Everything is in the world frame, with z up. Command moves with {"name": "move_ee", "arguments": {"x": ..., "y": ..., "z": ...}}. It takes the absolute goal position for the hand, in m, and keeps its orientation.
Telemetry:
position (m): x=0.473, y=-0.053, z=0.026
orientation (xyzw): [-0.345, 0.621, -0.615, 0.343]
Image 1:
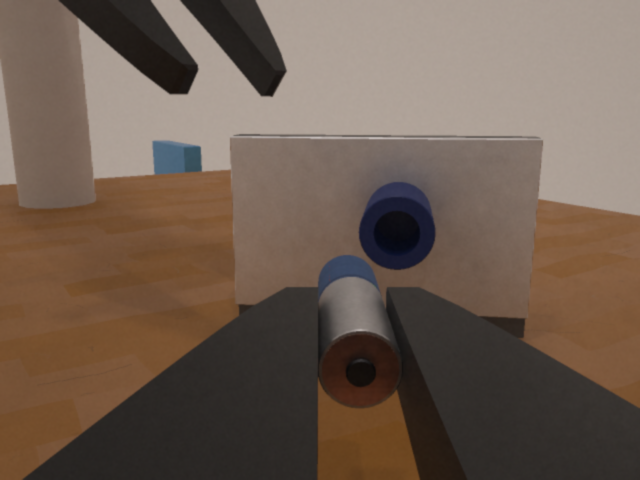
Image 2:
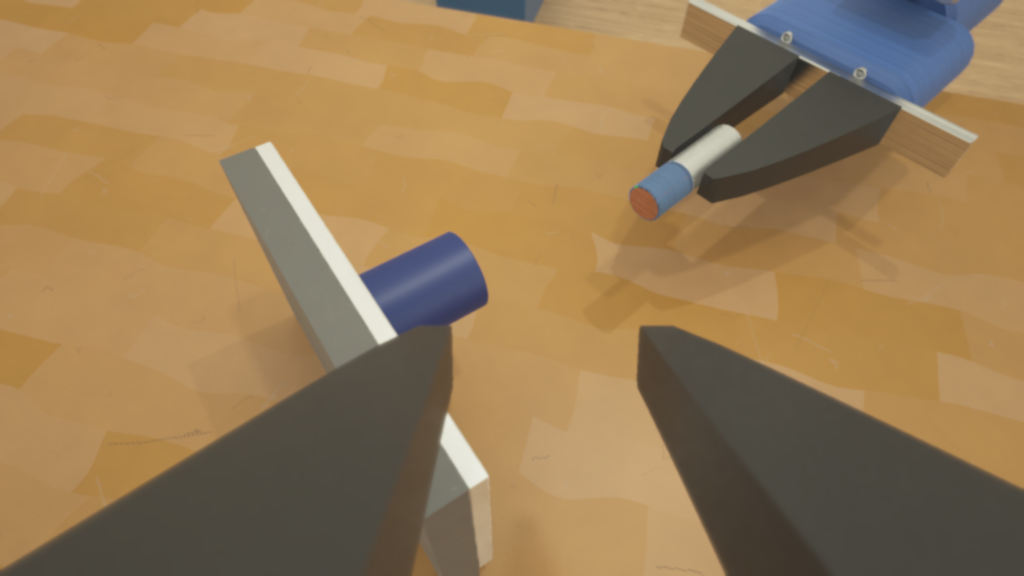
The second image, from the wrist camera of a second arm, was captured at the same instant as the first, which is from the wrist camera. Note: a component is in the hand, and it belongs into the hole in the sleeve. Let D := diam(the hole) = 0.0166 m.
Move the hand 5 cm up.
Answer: {"name": "move_ee", "arguments": {"x": 0.473, "y": -0.053, "z": 0.076}}
